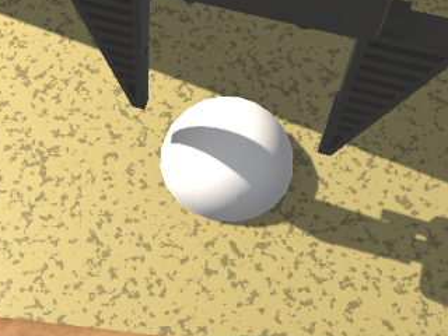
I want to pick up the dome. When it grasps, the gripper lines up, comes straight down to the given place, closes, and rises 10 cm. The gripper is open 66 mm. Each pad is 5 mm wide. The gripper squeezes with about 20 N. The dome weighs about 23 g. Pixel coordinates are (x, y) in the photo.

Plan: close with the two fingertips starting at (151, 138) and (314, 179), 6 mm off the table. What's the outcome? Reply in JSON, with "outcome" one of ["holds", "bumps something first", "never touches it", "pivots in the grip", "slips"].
{"outcome": "holds"}
